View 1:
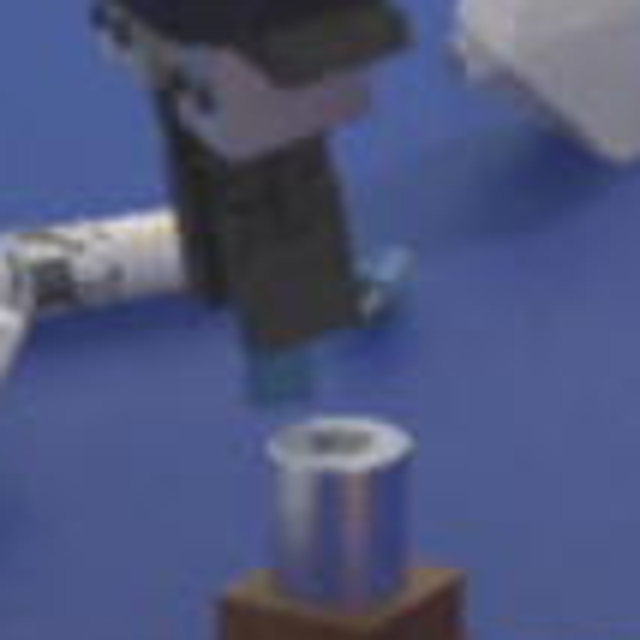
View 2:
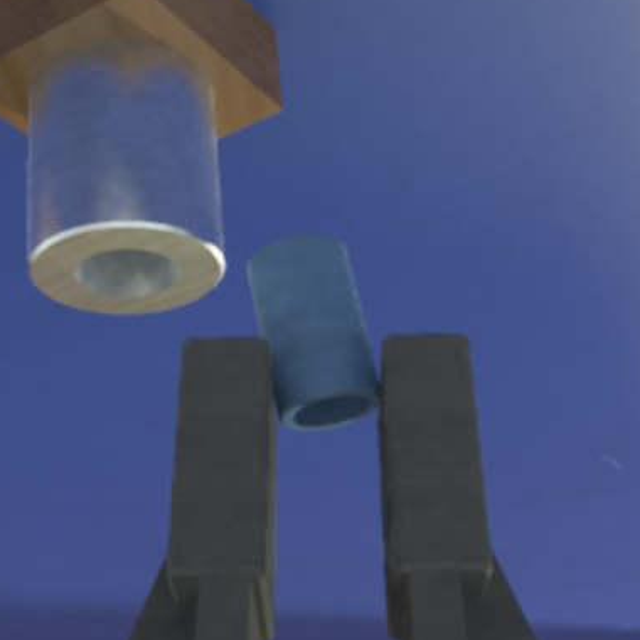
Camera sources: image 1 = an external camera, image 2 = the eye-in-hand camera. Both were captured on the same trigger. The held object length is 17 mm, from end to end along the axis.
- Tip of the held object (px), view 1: (278, 400)
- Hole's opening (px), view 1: (338, 441)
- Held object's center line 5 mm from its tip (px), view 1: (277, 366)
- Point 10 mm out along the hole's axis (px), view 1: (338, 374)
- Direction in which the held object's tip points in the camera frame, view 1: [0.07, 0.96, 0.27]
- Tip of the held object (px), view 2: (296, 260)
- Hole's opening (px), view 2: (127, 274)
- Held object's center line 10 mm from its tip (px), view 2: (317, 349)
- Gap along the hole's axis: 1 mm
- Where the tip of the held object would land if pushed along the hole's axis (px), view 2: (296, 253)
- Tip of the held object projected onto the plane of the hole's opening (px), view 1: (279, 405)

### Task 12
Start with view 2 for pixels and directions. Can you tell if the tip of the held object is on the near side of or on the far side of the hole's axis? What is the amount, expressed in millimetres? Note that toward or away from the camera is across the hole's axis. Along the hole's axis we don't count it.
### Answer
3 mm to the near side

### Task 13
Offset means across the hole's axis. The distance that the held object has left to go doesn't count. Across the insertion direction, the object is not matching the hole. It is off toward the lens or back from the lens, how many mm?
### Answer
Toward the lens, 3 mm.

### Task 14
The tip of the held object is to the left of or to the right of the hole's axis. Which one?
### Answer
Right

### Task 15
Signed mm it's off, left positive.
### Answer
-17 mm

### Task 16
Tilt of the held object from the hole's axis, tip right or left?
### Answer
Left

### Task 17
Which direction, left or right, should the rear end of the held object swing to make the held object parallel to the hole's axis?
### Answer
Left

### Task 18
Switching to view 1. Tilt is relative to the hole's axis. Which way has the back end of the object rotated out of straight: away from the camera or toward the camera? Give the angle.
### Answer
Away from the camera, 6°

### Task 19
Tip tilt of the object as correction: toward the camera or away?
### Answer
As correction, the tip should be tilted 6° away from the camera.
